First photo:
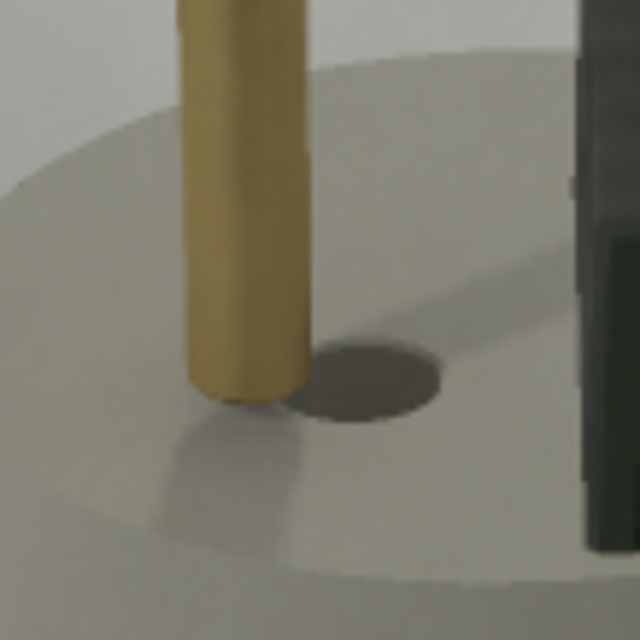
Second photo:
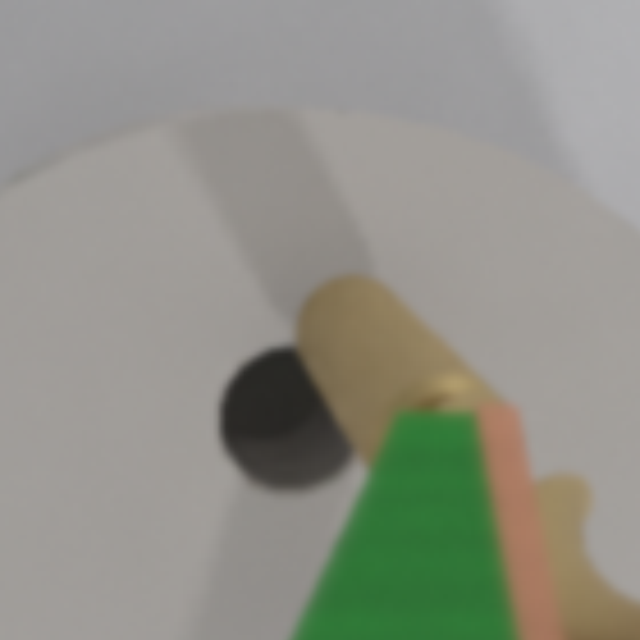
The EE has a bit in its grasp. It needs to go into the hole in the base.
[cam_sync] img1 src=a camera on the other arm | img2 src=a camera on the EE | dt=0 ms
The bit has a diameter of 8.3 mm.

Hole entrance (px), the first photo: [359, 378]
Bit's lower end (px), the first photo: [249, 383]
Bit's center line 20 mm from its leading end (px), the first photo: [244, 102]
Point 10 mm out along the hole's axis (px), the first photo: [354, 244]
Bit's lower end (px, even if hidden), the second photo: [350, 329]
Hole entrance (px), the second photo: [291, 419]
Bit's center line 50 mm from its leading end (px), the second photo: [466, 478]
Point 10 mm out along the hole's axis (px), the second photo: [306, 440]
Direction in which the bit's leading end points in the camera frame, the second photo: [0.01, -0.28, 0.96]
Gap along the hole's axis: 1.8 mm
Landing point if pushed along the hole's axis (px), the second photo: [347, 327]
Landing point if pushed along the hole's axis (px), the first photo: [251, 407]
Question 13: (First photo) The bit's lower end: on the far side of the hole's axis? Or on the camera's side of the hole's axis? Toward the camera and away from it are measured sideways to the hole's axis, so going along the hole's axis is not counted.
Camera's side
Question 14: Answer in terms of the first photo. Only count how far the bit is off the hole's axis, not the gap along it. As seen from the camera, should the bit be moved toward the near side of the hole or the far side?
far
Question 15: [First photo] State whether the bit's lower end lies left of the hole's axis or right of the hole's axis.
Left
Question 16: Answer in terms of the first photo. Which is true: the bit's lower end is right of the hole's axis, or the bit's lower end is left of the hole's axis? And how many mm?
Left, 7.4 mm
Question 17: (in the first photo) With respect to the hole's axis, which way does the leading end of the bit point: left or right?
Left
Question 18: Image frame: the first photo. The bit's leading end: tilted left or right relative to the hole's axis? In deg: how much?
Left, 2°
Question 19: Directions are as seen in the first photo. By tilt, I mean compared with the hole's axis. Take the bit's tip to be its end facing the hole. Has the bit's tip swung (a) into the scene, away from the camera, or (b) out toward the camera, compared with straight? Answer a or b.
b
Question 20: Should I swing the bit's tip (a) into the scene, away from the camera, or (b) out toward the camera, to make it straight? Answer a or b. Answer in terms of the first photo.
a
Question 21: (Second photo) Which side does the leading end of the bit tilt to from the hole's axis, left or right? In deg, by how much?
Right, 1°
